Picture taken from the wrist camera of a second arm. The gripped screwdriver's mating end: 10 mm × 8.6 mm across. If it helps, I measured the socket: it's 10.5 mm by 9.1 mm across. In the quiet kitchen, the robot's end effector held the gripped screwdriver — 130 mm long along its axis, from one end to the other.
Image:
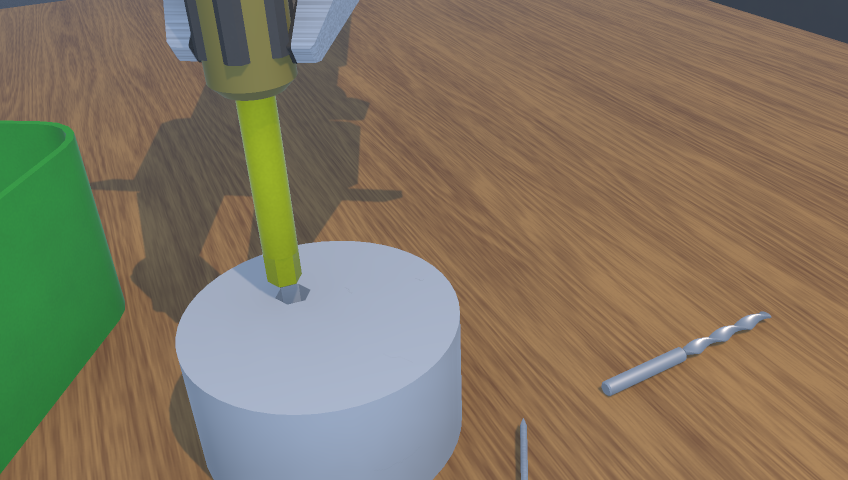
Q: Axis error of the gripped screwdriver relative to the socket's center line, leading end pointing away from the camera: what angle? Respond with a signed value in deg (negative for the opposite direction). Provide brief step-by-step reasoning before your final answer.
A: If it were straight, the gripped screwdriver would be seen about 57° from end-on
It's seen about 57° from end-on
Its upper end leans 57 - 57 = 0°
=> 0
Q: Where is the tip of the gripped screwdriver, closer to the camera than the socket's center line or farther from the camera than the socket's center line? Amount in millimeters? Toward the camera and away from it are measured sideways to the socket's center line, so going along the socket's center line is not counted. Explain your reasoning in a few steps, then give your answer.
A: Leading end at [285, 279], socket at [293, 293]
Gap along the axis ≈ 5.0 mm
Pushed straight in, it lands at [287, 293]
Its miss has a component of 1.3 px farther from the camera
Scale that way ≈ 1.95 px/mm
Offset = 1.3 / 1.95 = 0.7 mm
=> farther, 0.7 mm
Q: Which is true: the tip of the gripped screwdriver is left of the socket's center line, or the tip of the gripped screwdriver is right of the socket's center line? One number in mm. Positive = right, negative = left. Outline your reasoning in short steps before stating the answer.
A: Leading end at [285, 279], socket at [293, 293]
Gap along the axis ≈ 5.0 mm
Pushed straight in, it lands at [287, 293]
Its miss has a component of 5.4 px left
Scale that way ≈ 3.5 px/mm
Offset = 5.4 / 3.5 = 1.5 mm
=> -1.5
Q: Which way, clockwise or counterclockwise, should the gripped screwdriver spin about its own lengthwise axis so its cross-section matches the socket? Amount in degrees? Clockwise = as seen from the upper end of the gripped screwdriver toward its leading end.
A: 0°
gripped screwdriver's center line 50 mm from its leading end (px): [258, 116]
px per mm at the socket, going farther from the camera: 2.0
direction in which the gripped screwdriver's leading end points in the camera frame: [0.04, 0.85, 0.52]
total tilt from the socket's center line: 0°
